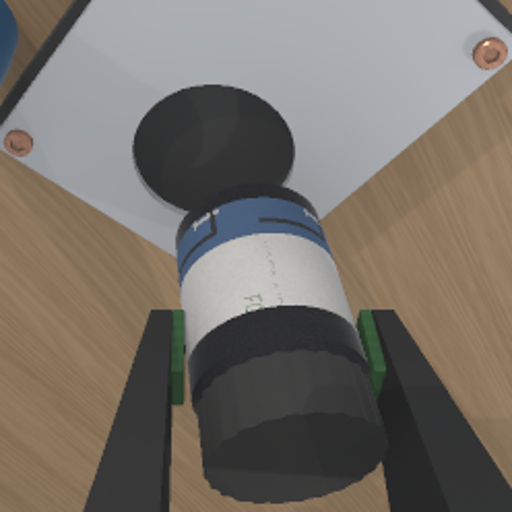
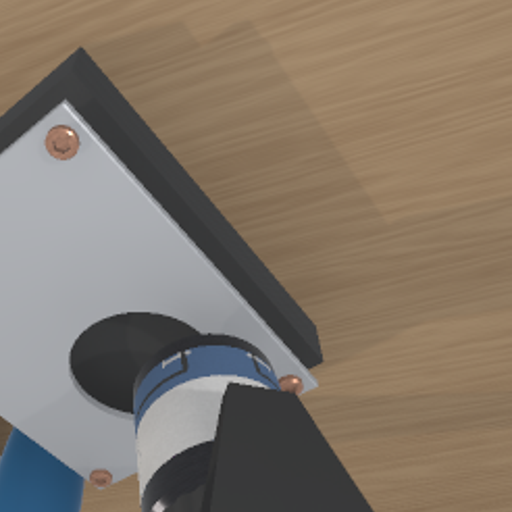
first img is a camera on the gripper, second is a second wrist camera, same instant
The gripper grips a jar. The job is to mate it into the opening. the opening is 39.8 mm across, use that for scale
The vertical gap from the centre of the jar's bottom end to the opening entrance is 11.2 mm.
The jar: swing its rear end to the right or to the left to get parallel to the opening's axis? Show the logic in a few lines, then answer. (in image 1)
Leading end at [246, 232]
50 mm back along its center line: [287, 422]
If it were straight, that would be at [249, 408]
The difference has a component of 39.4 px to the right
At about 5.46 px/mm, that's 39.4 / 5.46 = 7.2 mm
Its rear end leans asin(7.2 / 50) = 8° that way, so its leading end points to the left
Answer: left
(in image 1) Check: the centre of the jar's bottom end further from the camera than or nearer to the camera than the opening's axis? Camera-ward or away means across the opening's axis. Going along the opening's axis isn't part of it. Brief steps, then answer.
Image 1: leading end at [246, 232], opening at [213, 157]
Image 2: leading end at [203, 388], opening at [143, 370]
Let g be the gap along the axis, d the offset away from image 1's camera, and s the offset to the right in image 1
s ≈ 8.5 mm
In image 1 it looks 17.6 mm out along the axis: 0.55 g + 0.83 d - 0.04 s = 17.6
In image 2 it looks 15.1 mm across the axis (right is positive): 0.99 d + 0.13 s = 15.1
Solving: g = 11.3 mm, d = 14.1 mm
Answer: further
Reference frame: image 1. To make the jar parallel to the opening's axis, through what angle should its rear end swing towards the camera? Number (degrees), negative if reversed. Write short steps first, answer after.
Leading end at [246, 232]
50 mm back along its center line: [287, 422]
If it were straight, that would be at [249, 408]
The difference has a component of 15.5 px further from the camera
At about 3.32 px/mm, that's 15.5 / 3.32 = 4.7 mm
Its rear end leans asin(4.7 / 50) = 5° that way, so its leading end points nearer to the camera
Answer: 5
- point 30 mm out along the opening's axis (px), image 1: [208, 237]
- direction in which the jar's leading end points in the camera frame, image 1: [-0.10, -0.66, 0.75]
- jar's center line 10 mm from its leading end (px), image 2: [209, 415]
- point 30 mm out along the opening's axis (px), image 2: [135, 461]
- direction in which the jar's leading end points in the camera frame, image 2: [-0.07, -0.55, 0.83]
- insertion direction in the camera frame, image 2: [0.05, -0.65, 0.76]
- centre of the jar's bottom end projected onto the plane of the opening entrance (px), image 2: [203, 357]
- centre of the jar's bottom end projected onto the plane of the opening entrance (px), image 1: [246, 204]
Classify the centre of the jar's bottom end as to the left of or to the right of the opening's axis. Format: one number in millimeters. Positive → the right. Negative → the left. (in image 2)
15.5
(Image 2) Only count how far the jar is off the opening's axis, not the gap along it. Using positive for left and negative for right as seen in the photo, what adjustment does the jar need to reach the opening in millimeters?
+15.5 mm
